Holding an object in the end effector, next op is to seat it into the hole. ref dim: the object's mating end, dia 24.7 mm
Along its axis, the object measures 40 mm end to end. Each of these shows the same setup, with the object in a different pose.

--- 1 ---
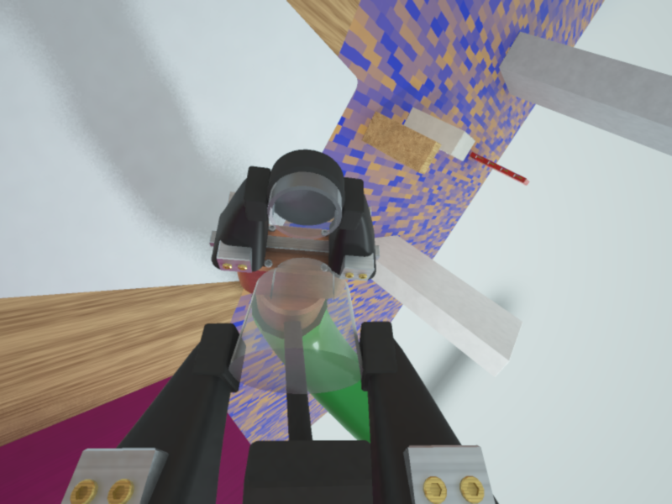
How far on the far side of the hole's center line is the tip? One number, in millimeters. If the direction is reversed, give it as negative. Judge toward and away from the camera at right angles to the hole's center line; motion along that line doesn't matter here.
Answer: 10.7
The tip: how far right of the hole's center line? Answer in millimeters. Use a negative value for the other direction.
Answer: 1.4
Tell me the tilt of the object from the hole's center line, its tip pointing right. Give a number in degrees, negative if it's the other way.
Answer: 0
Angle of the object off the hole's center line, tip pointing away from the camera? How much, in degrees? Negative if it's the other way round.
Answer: 0
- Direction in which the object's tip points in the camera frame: [-0.01, -0.78, 0.63]

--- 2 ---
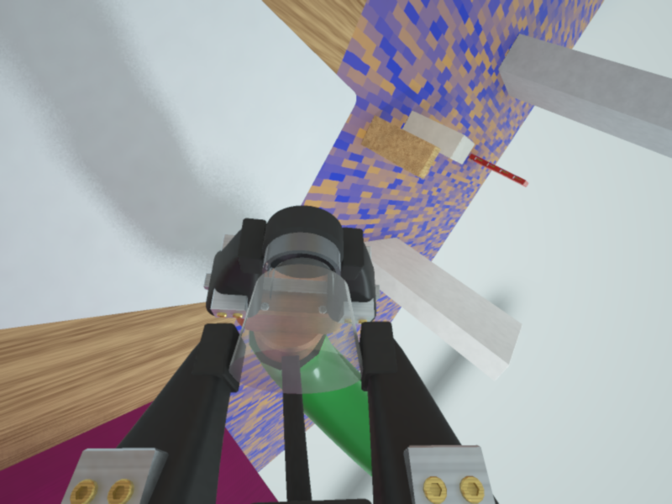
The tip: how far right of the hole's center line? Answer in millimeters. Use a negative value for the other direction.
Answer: 0.6
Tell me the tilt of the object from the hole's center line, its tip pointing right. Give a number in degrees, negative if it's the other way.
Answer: 0
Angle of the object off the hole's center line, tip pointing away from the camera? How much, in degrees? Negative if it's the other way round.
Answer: 0
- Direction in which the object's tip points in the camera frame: [-0.02, -0.78, 0.63]

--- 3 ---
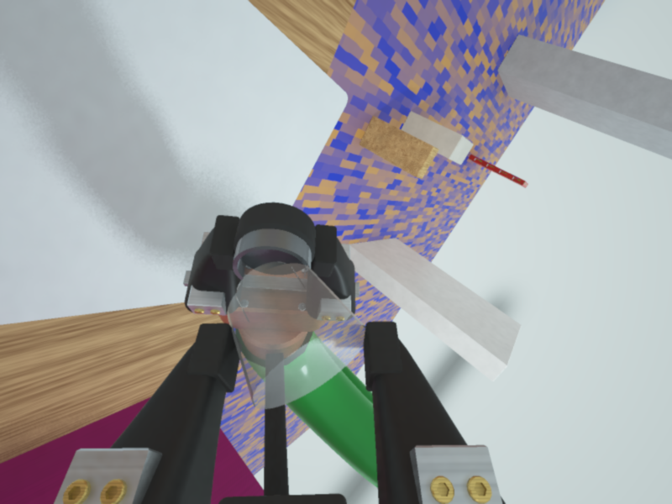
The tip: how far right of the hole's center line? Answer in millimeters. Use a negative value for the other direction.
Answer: -1.9
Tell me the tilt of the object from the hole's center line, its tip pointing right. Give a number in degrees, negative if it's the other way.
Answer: -31
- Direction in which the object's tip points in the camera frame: [-0.53, -0.66, 0.53]
